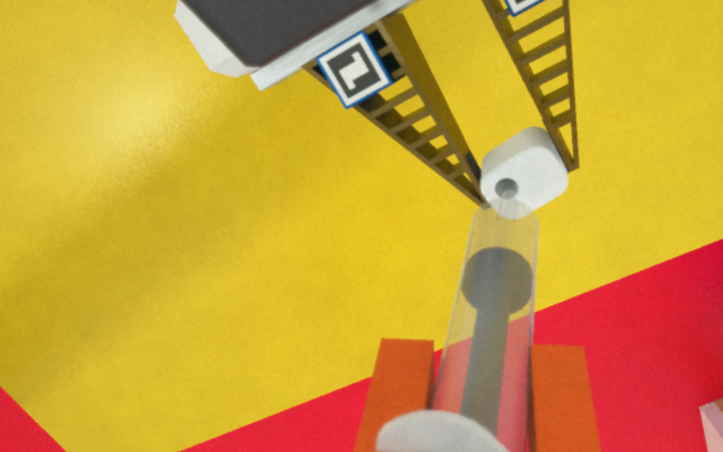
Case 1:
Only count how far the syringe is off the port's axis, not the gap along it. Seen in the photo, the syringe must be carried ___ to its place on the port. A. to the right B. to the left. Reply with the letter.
B
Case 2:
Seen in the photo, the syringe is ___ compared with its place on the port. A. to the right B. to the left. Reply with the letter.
A
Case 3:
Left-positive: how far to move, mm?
1 mm
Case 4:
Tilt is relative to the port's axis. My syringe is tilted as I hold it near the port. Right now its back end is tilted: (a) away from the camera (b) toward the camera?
a
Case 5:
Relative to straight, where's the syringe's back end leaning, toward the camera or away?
It's leaning away from the camera.
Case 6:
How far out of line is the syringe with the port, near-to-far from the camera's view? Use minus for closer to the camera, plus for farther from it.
-2 mm
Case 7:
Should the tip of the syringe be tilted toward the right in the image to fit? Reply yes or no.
no
